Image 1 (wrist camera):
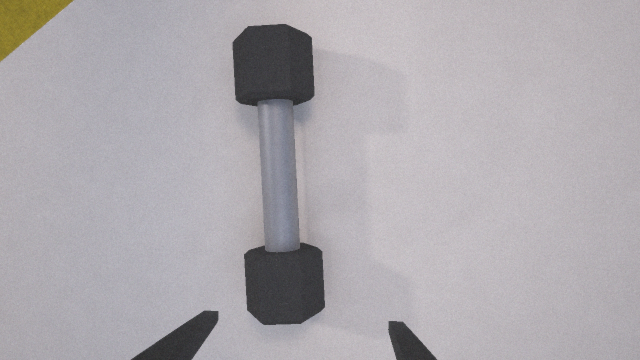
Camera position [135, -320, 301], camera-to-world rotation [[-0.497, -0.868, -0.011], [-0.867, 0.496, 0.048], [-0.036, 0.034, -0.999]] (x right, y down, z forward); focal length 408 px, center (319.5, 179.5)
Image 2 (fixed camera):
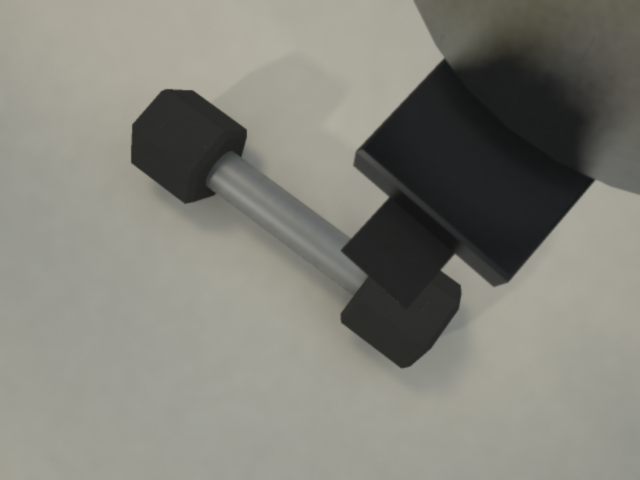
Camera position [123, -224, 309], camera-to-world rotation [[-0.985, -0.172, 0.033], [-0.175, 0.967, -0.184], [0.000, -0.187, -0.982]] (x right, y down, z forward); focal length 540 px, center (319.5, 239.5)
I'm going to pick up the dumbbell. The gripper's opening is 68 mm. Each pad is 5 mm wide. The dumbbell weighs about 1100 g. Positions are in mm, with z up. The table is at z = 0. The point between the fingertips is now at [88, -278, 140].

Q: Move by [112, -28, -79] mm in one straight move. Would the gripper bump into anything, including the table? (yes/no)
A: no

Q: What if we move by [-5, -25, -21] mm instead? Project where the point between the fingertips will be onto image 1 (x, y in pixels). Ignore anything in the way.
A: [361, 285]

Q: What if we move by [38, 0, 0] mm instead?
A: [255, 238]

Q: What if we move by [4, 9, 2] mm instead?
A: [277, 324]

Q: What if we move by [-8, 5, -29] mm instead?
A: [307, 316]

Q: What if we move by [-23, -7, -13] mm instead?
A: [345, 346]

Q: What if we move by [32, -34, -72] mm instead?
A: [336, 195]

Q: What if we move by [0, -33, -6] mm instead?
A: [373, 276]
